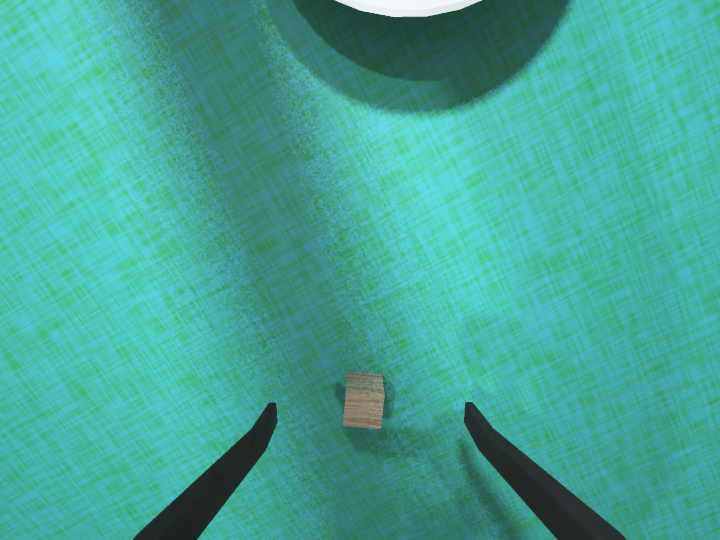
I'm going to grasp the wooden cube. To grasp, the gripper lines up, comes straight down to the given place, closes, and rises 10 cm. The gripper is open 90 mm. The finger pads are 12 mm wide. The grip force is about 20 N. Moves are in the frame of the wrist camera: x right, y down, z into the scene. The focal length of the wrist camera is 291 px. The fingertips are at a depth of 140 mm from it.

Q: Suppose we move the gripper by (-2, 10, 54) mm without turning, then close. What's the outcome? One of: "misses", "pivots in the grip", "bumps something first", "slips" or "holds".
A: holds

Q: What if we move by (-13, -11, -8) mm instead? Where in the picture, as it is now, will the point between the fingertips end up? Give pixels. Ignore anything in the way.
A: (342, 398)

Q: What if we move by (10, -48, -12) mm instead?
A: (394, 316)
